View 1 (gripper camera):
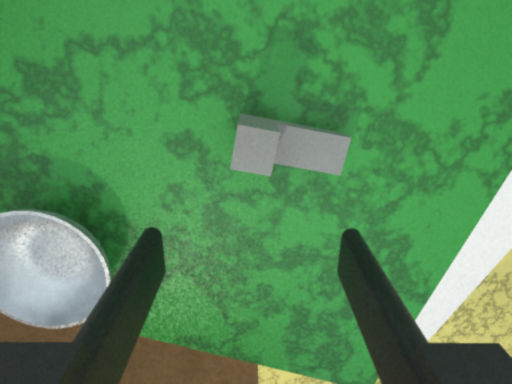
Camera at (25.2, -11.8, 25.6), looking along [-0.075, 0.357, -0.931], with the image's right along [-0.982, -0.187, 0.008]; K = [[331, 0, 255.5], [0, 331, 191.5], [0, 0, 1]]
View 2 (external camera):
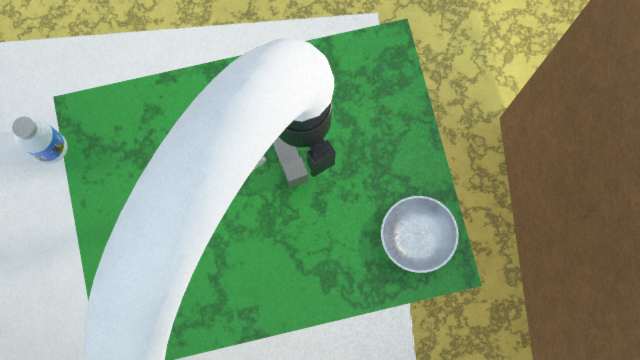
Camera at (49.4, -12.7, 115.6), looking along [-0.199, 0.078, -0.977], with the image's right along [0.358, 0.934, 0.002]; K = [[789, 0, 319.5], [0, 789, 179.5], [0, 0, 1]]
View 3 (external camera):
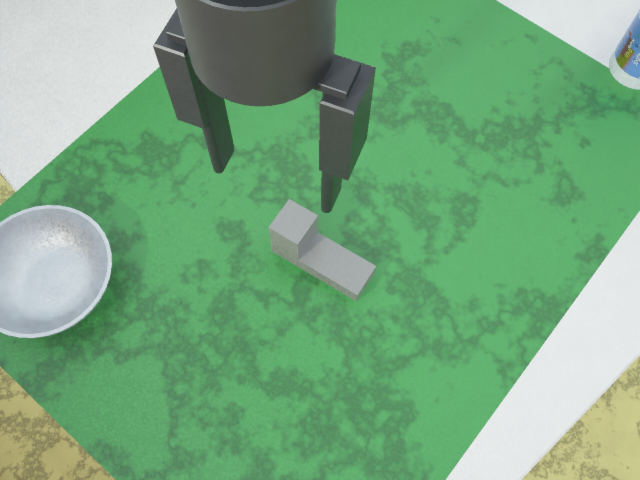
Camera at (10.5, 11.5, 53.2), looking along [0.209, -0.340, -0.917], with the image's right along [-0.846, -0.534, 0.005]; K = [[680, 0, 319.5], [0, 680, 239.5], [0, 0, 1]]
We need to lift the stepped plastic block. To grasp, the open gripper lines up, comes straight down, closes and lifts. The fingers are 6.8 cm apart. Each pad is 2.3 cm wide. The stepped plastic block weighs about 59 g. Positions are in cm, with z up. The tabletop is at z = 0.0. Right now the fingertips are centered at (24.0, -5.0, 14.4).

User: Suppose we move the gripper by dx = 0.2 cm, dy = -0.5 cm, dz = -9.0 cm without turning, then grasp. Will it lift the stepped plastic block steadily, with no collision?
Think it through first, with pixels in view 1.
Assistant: Open fingertips: (197, 169) and (304, 170)
Their height above the table: 5.4 cm
Way in: clear.
Between the pads: nothing. They close 0.5 cm short of it.
Answer: No.
